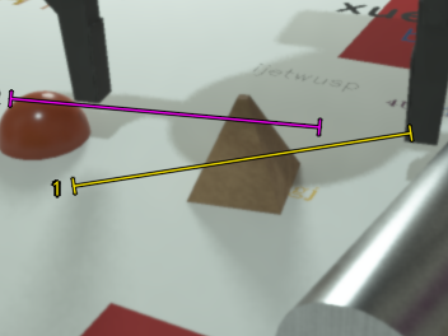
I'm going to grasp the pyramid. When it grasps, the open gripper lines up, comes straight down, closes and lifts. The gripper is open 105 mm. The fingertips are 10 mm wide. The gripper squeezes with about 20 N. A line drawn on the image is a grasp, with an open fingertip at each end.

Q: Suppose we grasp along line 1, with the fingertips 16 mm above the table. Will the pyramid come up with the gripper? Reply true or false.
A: false
